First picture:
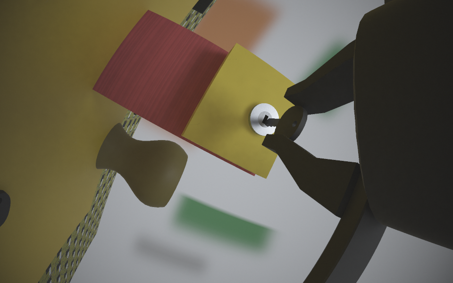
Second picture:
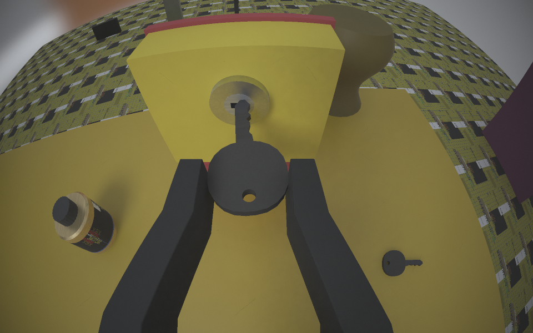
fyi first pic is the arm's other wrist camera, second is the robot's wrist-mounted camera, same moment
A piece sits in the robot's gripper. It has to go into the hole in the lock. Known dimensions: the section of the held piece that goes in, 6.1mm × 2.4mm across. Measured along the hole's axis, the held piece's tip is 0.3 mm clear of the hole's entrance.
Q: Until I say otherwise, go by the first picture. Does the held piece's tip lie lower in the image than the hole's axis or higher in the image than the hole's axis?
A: lower
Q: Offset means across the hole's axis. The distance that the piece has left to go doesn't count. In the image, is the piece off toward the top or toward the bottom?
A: Bottom
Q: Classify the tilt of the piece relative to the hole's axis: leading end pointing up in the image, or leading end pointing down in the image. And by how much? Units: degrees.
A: up, 4 degrees
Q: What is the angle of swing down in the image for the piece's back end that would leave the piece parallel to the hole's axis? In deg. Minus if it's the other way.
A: -4
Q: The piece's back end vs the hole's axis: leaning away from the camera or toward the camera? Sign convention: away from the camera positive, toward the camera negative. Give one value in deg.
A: -4
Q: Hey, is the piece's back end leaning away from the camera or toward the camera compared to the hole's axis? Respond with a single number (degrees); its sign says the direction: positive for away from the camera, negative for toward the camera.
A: -4
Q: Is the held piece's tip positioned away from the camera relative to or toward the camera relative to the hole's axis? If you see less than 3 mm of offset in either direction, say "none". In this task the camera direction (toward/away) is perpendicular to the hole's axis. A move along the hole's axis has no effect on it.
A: none
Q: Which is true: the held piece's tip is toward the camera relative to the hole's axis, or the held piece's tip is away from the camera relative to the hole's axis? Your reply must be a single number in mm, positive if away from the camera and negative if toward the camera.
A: 0.6
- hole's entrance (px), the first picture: [265, 119]
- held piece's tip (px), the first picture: [266, 122]
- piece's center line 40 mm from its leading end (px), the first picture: [296, 125]
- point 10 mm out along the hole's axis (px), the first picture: [271, 118]
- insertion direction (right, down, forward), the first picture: [-0.28, -0.04, 0.96]
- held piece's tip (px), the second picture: [242, 102]
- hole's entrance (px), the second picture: [239, 105]
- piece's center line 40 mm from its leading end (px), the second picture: [249, 196]
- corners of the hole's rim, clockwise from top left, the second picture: [230, 102], [247, 102], [247, 107], [231, 108]
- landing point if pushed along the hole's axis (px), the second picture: [242, 101]
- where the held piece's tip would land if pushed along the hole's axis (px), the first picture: [266, 122]
